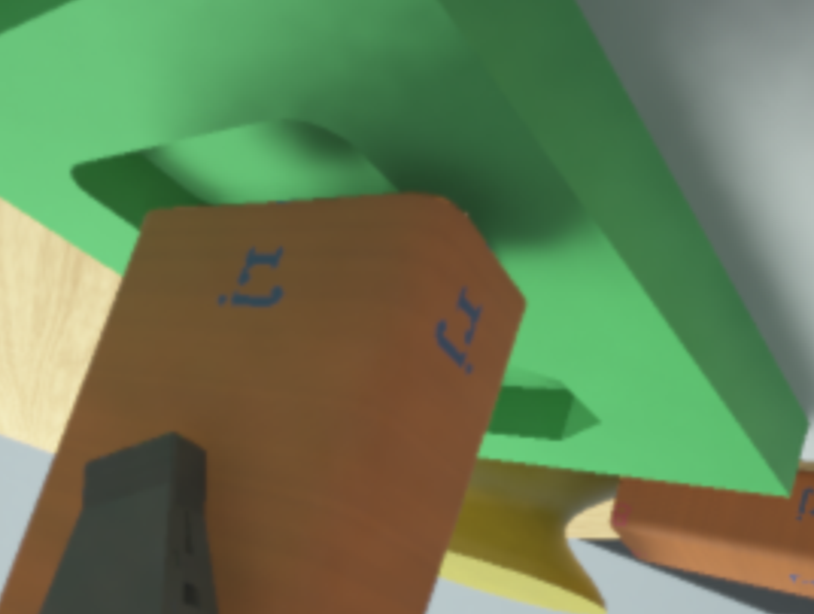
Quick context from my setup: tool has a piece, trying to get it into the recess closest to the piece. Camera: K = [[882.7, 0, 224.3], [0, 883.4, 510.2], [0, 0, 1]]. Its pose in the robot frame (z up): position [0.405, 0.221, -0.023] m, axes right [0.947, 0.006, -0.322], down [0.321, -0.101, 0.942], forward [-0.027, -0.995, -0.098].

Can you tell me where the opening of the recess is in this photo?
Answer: (242, 210)
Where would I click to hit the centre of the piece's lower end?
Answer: (326, 256)
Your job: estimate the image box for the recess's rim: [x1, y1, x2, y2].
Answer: [71, 119, 438, 270]
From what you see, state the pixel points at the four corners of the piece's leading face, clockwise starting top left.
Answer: (139, 209), (447, 189), (534, 309), (248, 300)
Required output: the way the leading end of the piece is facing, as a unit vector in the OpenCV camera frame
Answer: [0.34, -0.94, 0.11]
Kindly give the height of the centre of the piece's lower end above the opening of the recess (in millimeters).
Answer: 6.7
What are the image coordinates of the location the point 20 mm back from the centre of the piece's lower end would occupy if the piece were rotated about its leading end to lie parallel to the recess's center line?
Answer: (279, 394)
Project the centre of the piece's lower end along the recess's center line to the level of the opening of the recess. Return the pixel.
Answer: (341, 211)
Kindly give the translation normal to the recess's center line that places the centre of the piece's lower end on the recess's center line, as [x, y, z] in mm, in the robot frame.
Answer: [-13.9, -9.5, 0.0]
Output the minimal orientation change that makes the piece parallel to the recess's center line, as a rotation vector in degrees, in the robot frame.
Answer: [1, 1, 0]
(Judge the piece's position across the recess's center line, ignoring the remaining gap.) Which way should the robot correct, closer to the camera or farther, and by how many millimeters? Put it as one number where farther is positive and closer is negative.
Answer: +10.4 mm
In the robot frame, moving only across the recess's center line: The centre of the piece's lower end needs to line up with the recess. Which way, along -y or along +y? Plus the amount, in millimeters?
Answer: 9.5 mm -y
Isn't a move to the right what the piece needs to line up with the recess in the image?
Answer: No
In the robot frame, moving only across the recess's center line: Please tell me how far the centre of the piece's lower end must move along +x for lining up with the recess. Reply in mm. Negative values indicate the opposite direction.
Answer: -13.9
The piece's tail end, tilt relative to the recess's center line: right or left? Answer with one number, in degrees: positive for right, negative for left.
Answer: -1
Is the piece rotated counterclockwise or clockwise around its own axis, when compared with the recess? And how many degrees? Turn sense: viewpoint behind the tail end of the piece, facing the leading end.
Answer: 4° clockwise
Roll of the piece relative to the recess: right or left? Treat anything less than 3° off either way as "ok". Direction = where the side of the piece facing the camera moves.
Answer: Right
